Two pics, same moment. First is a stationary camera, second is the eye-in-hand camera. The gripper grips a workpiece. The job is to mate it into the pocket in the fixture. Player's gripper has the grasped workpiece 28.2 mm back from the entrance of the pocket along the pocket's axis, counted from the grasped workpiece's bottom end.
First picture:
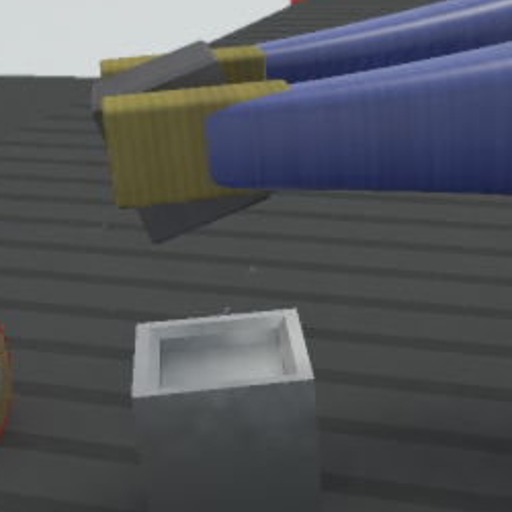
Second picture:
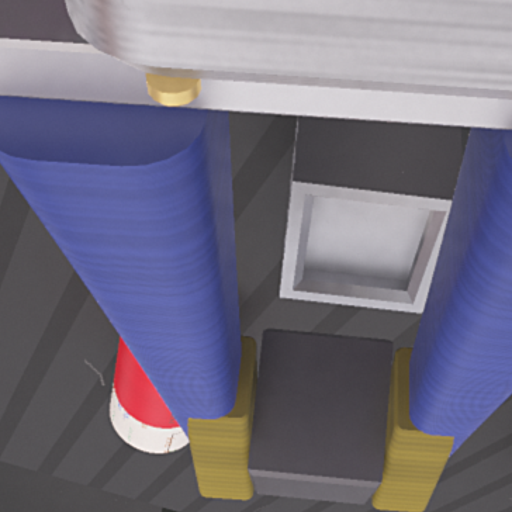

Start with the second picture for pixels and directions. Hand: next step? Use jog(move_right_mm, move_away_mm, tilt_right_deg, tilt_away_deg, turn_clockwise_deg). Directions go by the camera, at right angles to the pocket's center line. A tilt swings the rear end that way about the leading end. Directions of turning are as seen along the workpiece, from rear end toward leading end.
jog(7.0, 1.5, 3, -17, 4)
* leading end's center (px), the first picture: [208, 205]
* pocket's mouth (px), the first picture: [220, 349]
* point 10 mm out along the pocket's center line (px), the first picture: [215, 304]
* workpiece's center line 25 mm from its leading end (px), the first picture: [156, 86]
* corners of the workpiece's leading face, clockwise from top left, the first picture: [153, 211], [253, 170], [268, 198], [158, 244]
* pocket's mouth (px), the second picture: [363, 253]
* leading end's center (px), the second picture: [325, 353]
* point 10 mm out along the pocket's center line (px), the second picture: [362, 289]
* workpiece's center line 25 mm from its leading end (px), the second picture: [313, 475]
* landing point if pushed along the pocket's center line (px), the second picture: [331, 248]
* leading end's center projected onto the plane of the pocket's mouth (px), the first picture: [221, 335]
